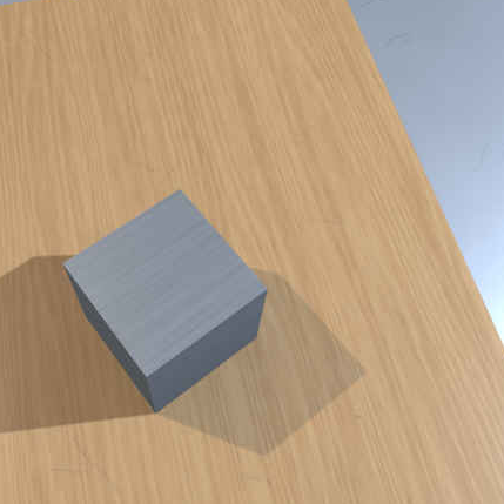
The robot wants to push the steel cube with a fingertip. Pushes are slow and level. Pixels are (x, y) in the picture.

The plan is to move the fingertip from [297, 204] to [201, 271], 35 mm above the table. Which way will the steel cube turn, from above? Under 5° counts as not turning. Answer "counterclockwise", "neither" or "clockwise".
neither
